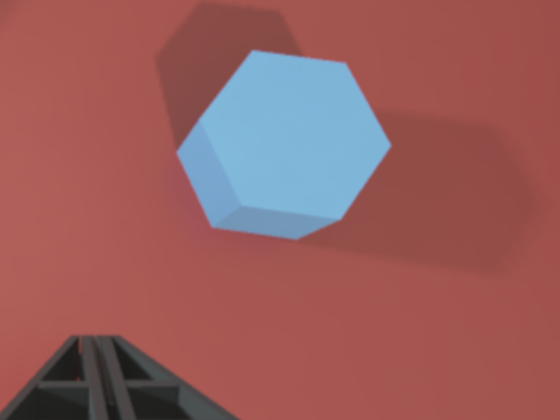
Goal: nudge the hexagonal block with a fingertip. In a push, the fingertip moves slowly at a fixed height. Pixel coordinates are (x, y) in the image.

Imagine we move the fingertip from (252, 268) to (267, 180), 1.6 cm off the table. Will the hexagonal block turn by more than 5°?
No.
